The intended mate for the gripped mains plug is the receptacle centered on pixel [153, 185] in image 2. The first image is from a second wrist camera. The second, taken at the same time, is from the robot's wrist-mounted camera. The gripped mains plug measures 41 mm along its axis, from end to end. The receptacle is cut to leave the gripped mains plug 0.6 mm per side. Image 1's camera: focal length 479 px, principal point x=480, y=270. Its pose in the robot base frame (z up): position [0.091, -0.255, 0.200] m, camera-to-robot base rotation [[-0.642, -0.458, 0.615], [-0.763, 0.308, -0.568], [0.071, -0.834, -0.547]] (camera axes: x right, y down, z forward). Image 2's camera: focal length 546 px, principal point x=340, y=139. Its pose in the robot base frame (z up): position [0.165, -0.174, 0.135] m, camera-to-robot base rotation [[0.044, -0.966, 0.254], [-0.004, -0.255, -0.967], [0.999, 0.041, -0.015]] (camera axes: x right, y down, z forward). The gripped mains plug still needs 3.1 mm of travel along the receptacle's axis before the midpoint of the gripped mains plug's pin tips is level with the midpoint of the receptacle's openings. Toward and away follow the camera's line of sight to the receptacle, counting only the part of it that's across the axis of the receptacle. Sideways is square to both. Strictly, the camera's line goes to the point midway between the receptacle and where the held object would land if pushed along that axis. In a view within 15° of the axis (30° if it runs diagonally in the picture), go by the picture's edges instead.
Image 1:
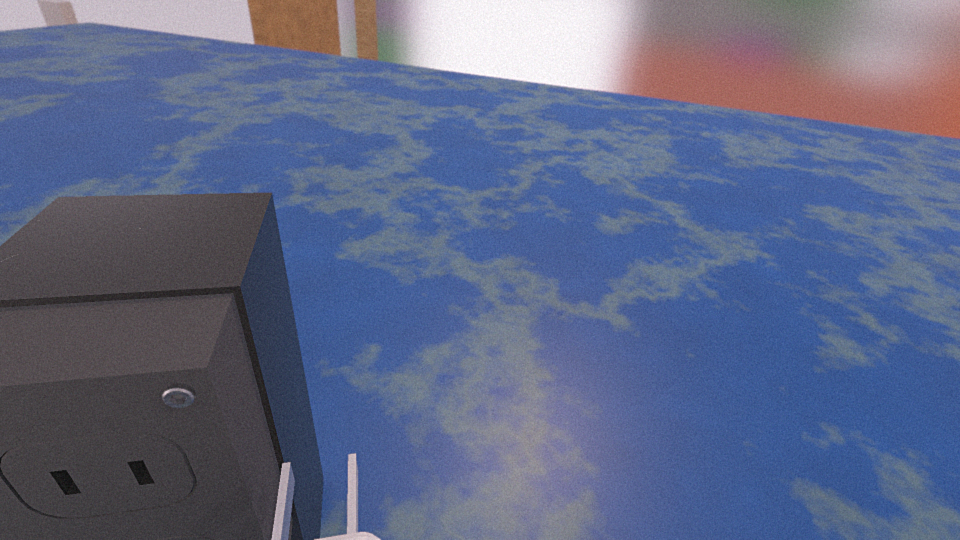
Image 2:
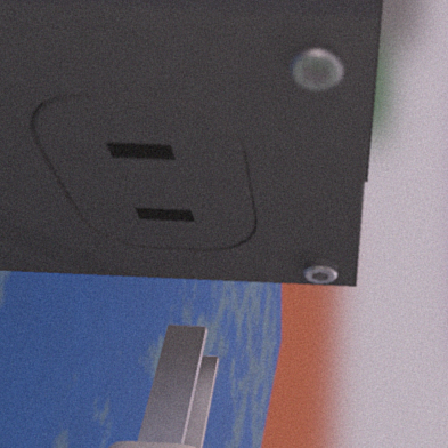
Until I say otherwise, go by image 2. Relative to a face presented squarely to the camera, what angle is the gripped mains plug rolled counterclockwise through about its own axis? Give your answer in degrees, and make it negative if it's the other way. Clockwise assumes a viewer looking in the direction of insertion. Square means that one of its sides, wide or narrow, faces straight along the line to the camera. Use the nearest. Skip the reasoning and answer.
15
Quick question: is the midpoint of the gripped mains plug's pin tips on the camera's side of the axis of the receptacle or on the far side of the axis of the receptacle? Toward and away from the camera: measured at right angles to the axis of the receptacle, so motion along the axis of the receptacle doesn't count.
Far side
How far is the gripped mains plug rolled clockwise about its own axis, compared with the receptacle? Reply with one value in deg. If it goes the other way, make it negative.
0
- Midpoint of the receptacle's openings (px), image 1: x=104, y=477
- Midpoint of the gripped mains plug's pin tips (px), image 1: x=321, y=466
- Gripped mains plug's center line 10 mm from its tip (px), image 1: x=318, y=512
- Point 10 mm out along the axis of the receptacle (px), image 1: x=79, y=529
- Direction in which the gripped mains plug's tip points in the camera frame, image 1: [-0.21, -0.55, 0.81]
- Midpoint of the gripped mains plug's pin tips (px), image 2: x=195, y=341
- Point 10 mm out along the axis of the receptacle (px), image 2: x=129, y=256
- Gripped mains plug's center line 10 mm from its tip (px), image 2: x=181, y=402
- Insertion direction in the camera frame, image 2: [0.04, -0.73, 0.68]
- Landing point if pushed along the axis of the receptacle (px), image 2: x=199, y=323
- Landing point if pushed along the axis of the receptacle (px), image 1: x=322, y=453
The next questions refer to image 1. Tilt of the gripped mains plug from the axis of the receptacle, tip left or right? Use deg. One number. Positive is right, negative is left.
0
